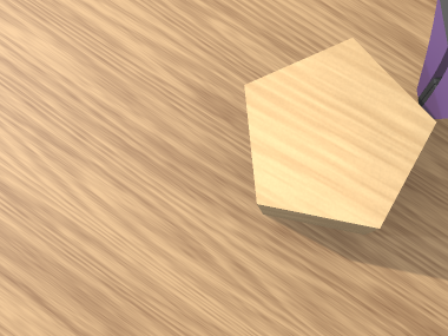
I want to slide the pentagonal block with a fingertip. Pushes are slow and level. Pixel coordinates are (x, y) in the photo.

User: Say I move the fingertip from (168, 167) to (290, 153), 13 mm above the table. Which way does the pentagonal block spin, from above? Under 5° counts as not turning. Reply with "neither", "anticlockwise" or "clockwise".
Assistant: neither
